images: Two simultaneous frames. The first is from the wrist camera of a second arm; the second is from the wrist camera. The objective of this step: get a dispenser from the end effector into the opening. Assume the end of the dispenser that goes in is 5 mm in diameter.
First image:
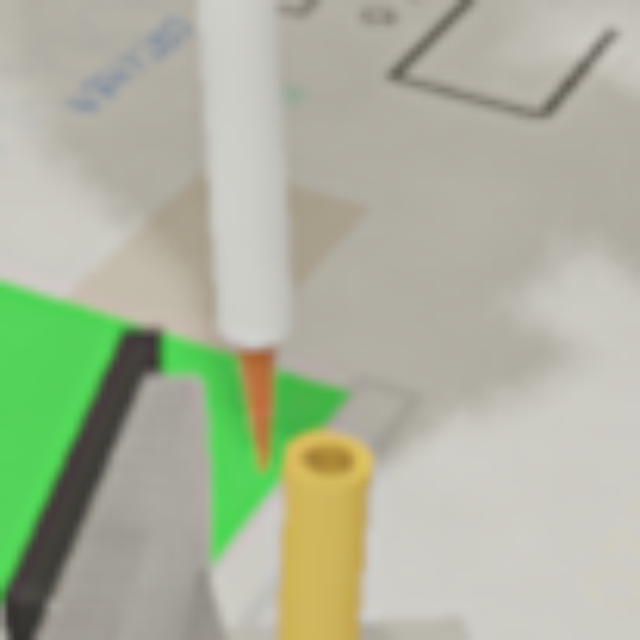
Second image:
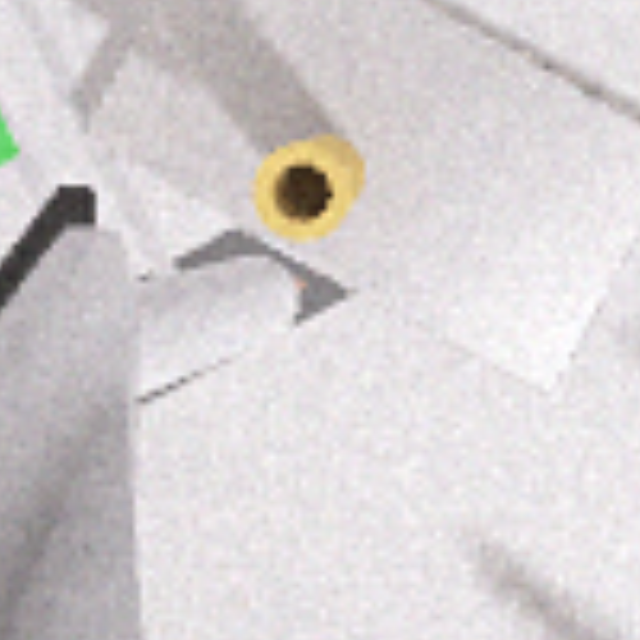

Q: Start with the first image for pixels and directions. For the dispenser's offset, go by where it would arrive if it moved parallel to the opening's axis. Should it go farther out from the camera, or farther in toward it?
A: Farther out from the camera, 5.9 mm.
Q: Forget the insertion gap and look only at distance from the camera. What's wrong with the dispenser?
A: Too close to the camera.
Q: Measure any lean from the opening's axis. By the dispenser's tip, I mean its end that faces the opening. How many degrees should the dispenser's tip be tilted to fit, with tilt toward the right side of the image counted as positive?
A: -5°
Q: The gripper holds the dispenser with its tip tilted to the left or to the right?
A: The tip is tilted to the right.
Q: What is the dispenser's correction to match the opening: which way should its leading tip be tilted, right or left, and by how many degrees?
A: Left, 5 degrees
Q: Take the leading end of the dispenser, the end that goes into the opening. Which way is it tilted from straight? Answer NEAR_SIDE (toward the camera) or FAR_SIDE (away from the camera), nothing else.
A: NEAR_SIDE
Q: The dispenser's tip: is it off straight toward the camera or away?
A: Toward, by 8°.
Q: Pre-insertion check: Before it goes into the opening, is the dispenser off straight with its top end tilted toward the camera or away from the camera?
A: Its top end is tilted 8° away from the camera.
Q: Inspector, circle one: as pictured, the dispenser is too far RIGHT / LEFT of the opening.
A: Left
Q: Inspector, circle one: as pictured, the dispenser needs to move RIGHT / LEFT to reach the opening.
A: Right
